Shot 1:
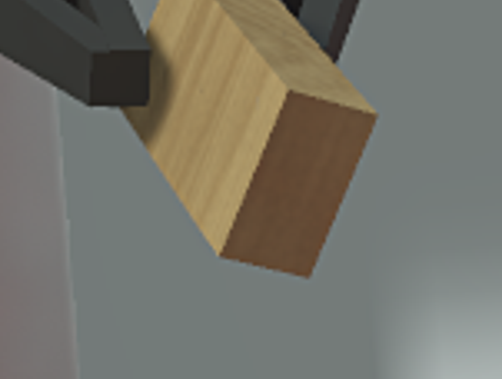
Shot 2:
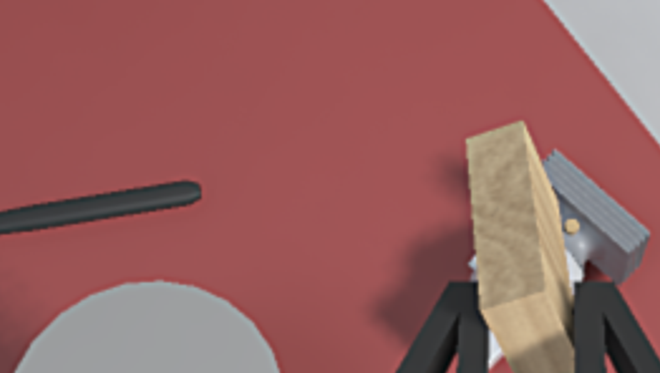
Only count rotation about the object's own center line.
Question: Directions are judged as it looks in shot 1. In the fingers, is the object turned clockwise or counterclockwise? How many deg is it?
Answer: clockwise, 19°
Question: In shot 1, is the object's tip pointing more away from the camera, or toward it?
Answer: toward
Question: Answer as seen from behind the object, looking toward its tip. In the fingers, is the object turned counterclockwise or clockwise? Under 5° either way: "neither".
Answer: counterclockwise
